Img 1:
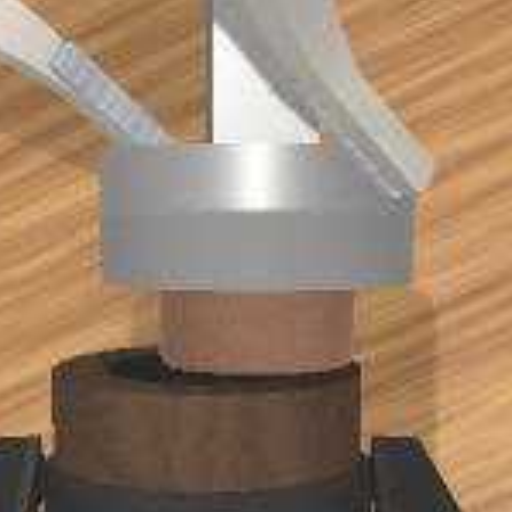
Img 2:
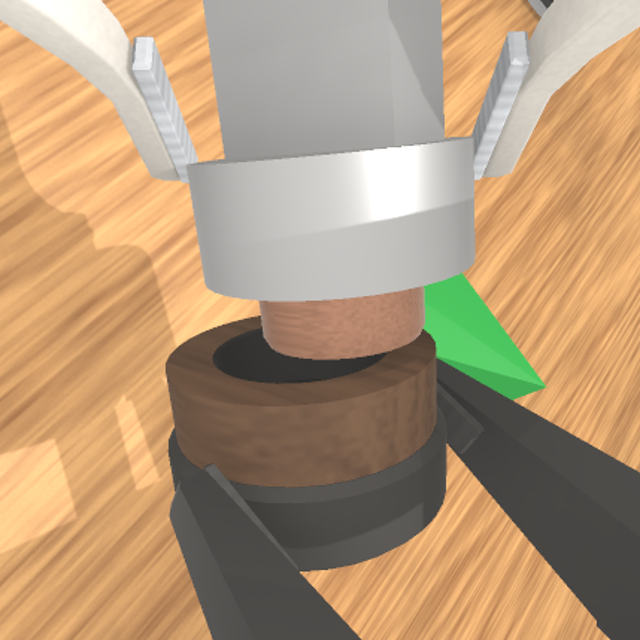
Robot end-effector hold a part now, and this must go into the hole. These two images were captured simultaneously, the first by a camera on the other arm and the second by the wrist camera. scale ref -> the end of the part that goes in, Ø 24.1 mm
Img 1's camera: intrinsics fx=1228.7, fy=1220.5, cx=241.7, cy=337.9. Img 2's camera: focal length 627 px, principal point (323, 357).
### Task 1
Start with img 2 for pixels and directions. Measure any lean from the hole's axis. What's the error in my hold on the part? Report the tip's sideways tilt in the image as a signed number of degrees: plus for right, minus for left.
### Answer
2°

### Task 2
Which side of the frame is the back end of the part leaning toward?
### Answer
Left

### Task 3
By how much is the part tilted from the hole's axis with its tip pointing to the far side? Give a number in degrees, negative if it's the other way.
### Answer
-1

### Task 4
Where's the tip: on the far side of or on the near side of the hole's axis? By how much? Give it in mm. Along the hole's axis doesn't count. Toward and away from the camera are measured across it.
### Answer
Far side, 2 mm

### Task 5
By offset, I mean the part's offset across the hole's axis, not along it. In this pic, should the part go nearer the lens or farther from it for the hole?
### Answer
Nearer

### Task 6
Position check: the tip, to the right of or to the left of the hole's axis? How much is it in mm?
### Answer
Right, 7 mm

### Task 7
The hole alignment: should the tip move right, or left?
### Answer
Left

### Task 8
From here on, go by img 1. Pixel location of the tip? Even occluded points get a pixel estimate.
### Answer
(257, 361)

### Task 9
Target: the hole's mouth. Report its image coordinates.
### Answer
(207, 366)

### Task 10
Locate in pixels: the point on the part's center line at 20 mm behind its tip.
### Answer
(257, 201)

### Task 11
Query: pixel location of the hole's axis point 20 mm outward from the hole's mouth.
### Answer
(206, 209)

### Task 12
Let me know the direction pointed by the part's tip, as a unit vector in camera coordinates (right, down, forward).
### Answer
[0.00, 0.99, 0.11]

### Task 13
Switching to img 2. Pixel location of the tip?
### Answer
(344, 332)

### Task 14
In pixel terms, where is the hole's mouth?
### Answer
(301, 348)

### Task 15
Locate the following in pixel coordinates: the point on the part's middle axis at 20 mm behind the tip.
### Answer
(332, 196)

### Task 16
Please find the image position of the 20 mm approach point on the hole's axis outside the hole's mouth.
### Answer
(289, 210)

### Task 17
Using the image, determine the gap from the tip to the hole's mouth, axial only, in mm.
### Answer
1 mm

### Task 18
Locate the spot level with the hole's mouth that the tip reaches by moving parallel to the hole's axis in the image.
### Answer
(344, 339)

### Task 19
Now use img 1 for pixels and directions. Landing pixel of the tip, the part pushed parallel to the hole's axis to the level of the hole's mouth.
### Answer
(257, 370)

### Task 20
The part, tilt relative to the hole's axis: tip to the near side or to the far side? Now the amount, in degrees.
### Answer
Near side, 2 degrees

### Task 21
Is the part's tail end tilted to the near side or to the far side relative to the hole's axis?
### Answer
Far side
